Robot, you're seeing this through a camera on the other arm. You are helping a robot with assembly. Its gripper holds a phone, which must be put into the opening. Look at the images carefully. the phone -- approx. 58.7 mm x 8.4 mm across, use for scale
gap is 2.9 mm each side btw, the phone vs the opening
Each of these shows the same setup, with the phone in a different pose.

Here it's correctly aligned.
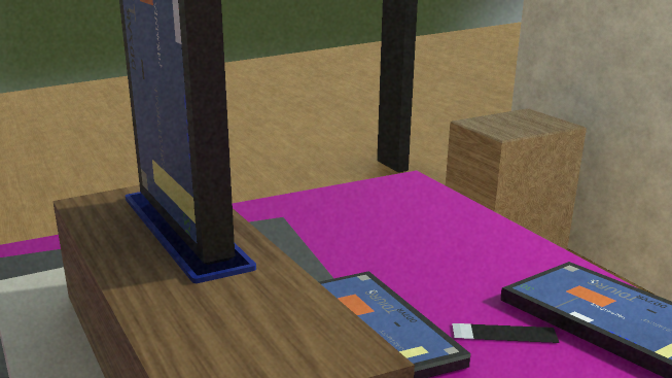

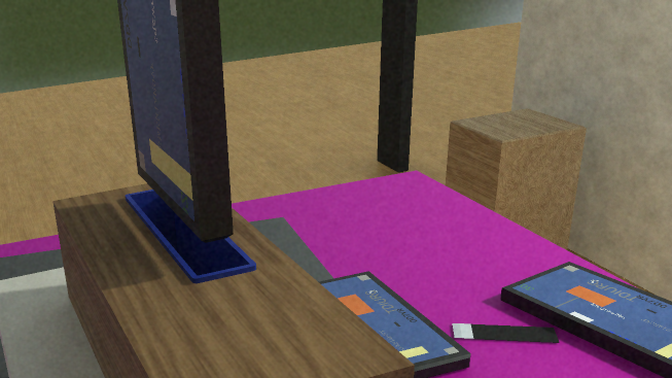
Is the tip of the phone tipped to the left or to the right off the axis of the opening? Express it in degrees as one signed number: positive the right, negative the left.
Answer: 1
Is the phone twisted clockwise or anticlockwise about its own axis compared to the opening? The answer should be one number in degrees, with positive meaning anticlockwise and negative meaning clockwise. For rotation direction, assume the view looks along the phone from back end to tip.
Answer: 0
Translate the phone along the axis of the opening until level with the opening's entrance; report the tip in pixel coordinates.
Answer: (182,225)

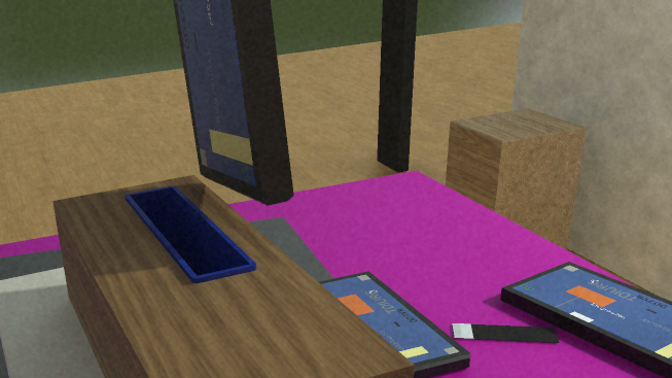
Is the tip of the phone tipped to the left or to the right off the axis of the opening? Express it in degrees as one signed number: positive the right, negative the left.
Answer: 5
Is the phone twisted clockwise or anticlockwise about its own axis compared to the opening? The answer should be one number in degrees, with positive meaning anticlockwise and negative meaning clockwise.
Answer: -3
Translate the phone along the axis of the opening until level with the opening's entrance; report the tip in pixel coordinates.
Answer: (243,207)

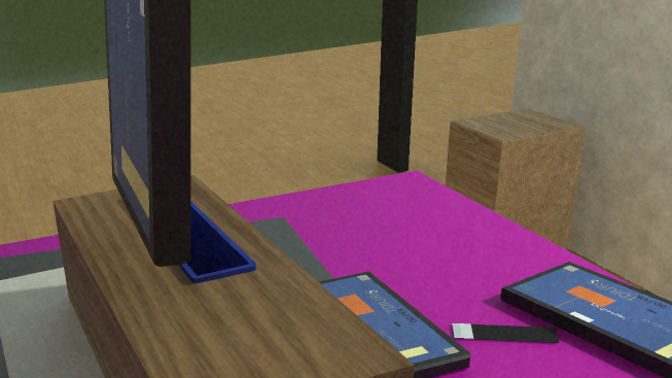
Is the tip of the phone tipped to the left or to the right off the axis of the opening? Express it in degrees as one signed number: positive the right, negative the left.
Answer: -4
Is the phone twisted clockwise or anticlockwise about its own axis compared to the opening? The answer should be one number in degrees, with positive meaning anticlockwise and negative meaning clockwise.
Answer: -5
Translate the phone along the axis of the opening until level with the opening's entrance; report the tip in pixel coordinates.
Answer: (150,252)

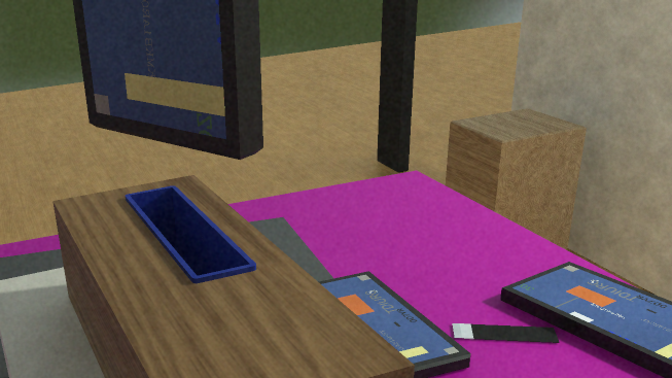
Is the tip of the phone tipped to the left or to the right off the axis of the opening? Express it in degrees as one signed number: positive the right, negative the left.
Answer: 0
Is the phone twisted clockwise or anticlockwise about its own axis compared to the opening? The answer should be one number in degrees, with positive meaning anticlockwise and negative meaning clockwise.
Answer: 25
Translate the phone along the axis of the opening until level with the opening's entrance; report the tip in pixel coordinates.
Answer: (177,229)
